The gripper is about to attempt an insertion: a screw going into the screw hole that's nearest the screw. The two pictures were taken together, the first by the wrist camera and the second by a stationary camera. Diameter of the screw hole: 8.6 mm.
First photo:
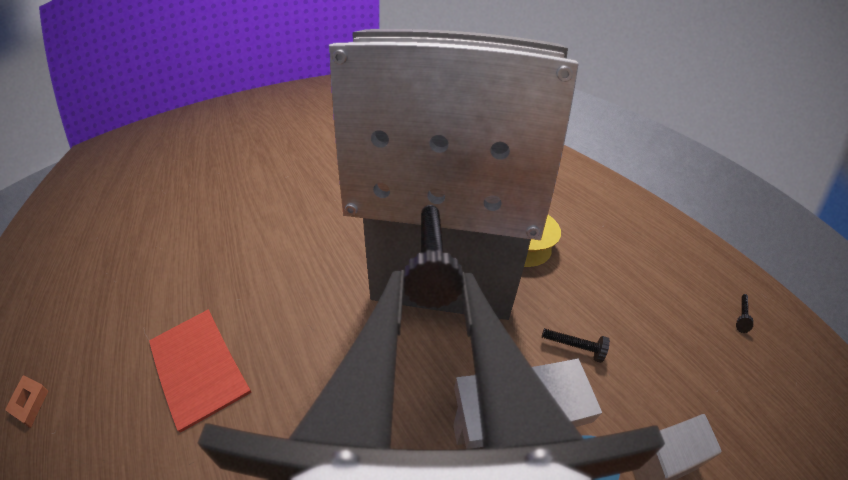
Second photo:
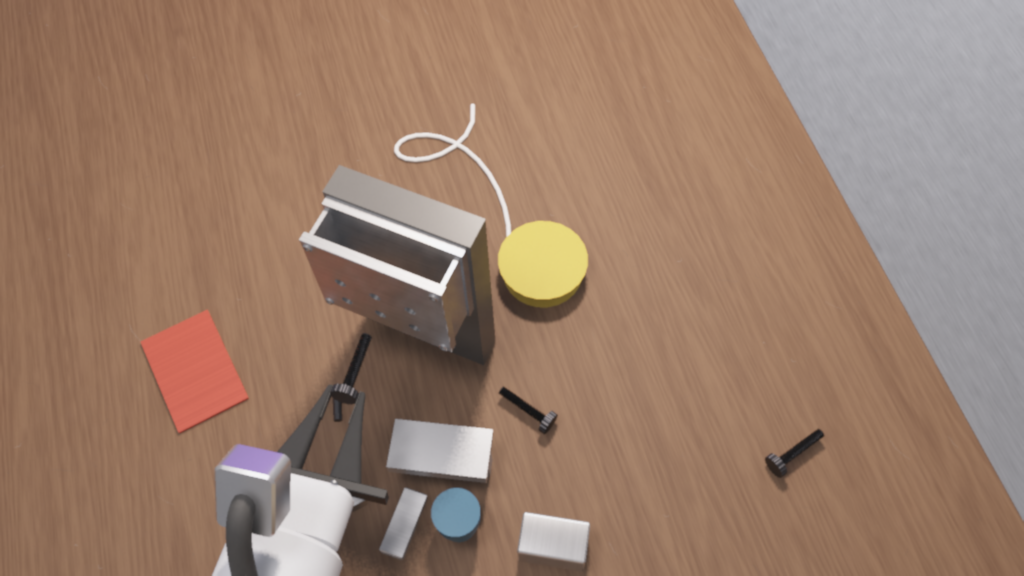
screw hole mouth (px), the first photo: [436, 196]
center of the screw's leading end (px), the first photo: [430, 212]
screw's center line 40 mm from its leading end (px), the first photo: [432, 267]
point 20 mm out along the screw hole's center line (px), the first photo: [429, 218]
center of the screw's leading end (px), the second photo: [366, 335]
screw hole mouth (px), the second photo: [380, 314]
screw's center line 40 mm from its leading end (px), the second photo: [347, 385]
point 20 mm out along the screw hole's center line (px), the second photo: [367, 337]
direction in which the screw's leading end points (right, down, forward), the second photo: [0.24, -0.81, 0.53]
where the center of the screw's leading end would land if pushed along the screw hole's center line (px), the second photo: [380, 312]
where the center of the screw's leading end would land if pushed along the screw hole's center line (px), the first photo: [436, 190]

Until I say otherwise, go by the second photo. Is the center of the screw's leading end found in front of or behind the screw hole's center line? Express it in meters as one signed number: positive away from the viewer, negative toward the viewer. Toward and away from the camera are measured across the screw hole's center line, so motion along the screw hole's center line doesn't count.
-0.0031

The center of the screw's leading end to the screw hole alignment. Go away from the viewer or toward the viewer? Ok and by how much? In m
away, 0.0031 m

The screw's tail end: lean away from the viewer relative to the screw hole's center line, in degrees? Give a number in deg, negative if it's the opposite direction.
-9

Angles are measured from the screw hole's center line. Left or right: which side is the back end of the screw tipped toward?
Right
